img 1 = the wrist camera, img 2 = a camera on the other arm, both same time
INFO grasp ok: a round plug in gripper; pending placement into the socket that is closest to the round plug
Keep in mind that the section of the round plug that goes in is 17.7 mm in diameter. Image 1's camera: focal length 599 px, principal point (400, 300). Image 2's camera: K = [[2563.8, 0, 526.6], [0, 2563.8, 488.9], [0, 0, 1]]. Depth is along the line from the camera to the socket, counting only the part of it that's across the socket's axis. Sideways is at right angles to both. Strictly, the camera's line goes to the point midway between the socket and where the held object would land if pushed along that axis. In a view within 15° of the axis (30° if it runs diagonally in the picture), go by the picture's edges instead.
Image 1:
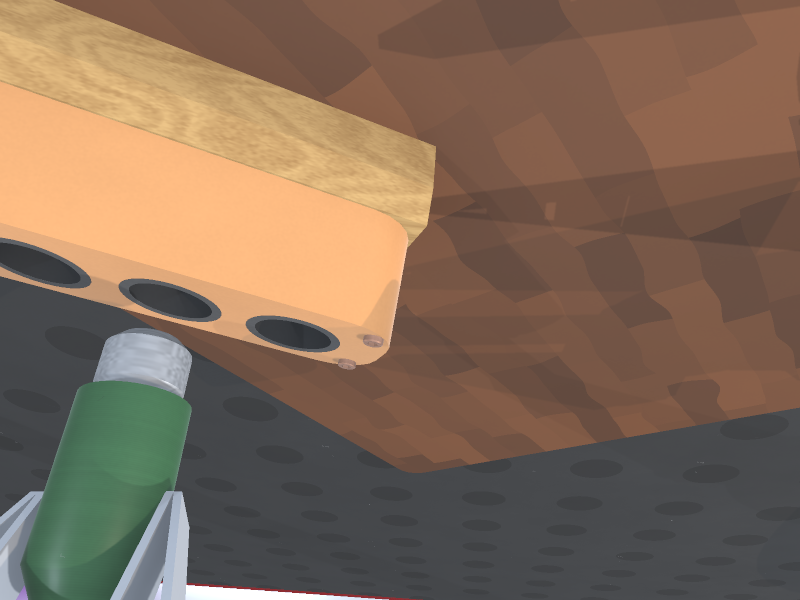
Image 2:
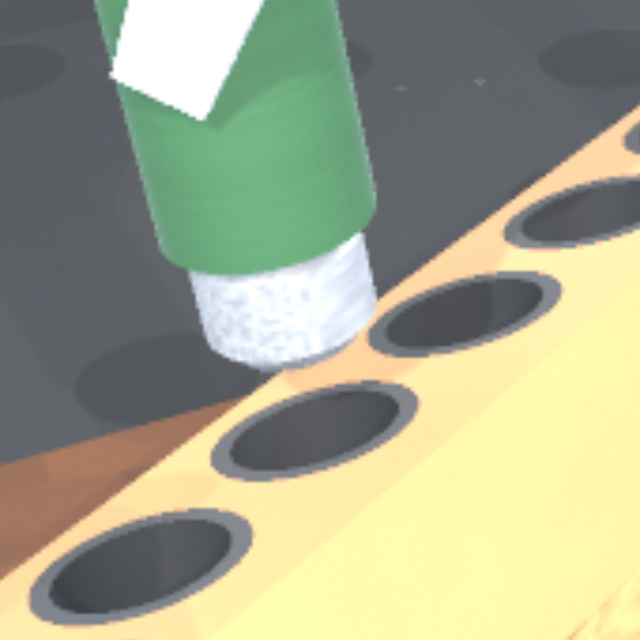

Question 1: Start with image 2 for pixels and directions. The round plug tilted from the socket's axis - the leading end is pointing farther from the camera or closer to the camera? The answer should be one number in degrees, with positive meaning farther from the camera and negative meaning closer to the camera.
10

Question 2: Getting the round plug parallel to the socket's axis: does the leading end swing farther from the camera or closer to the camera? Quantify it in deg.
closer, 10 deg
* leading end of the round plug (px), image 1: (152, 341)
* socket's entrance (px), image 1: (171, 301)
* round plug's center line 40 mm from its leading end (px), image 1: (99, 537)
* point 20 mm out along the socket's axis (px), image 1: (141, 387)
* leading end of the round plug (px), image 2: (296, 338)
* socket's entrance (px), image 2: (314, 429)
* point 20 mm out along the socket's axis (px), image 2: (258, 253)
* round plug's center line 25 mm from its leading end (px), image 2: (244, 119)
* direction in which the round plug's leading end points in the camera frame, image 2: [0.15, 0.82, 0.55]
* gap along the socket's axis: 10.1 mm
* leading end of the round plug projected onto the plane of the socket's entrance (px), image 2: (323, 426)
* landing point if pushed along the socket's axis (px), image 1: (167, 299)
